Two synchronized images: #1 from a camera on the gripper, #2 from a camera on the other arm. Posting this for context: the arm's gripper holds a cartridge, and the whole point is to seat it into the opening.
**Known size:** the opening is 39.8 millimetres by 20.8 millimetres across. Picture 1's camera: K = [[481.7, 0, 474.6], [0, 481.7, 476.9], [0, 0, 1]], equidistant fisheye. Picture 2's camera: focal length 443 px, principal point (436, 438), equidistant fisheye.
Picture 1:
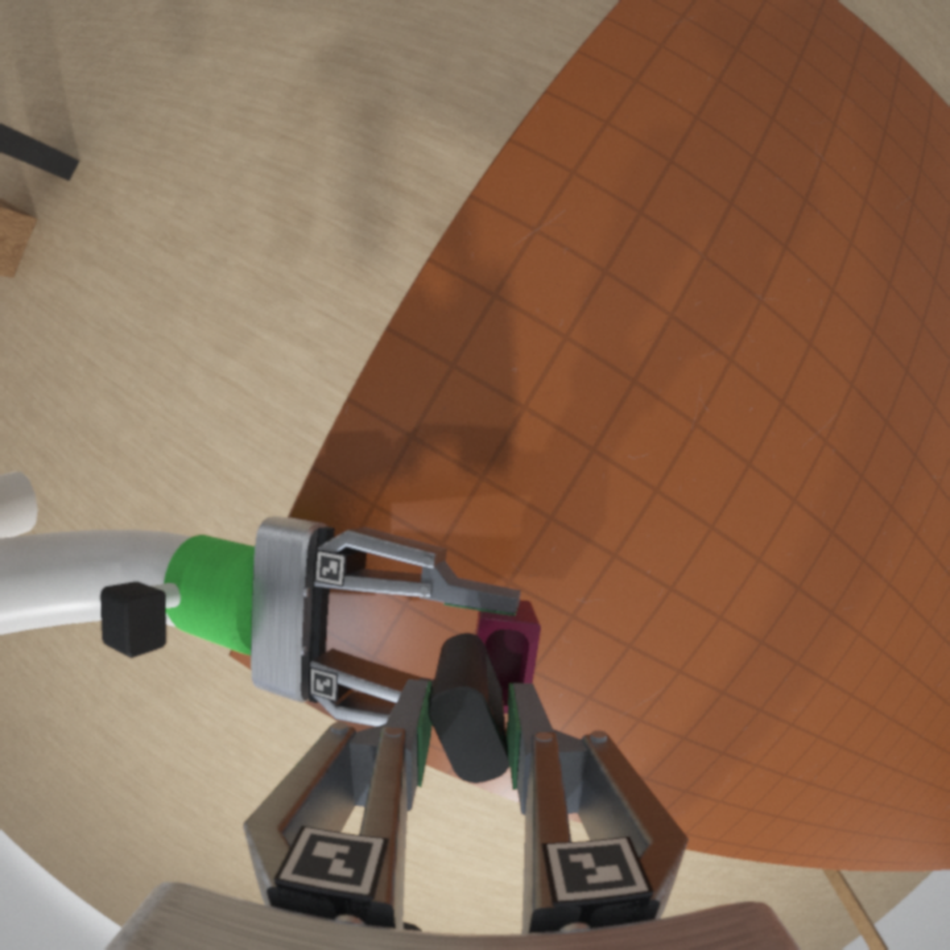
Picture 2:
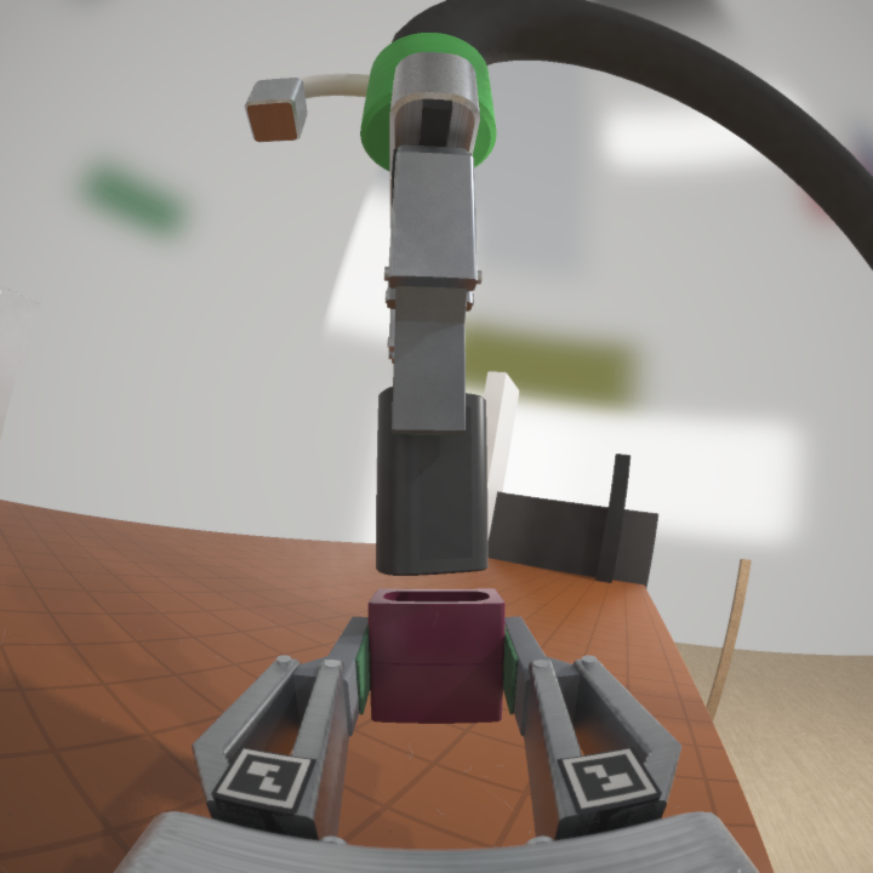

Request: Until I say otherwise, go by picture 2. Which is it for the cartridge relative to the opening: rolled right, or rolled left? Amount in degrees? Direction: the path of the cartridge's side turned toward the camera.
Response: right, 26°
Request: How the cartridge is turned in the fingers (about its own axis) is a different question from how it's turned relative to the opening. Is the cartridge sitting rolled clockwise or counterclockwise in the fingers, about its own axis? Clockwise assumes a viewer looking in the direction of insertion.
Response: counterclockwise
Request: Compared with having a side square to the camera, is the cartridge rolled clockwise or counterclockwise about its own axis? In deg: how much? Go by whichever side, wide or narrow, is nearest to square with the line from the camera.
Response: counterclockwise, 26°
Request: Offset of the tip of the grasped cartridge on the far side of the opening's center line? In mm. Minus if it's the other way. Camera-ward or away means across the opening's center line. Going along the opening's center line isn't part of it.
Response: -15
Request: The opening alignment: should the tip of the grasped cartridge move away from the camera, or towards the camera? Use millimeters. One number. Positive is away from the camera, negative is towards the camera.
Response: 15
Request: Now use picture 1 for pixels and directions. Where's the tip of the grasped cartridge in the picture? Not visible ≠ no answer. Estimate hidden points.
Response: (471, 672)
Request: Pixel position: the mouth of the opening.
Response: (504, 668)
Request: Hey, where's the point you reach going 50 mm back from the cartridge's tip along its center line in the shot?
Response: (470, 724)
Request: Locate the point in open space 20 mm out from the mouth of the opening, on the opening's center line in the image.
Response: (505, 685)
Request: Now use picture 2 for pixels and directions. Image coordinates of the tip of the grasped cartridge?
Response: (433, 570)
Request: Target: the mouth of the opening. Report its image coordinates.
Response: (436, 596)
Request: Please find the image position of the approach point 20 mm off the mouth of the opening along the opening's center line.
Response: (436, 544)
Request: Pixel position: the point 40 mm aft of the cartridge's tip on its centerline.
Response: (433, 454)
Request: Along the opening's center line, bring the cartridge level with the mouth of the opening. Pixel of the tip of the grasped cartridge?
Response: (433, 604)
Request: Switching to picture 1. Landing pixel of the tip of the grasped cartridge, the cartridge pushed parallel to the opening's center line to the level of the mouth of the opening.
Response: (472, 663)
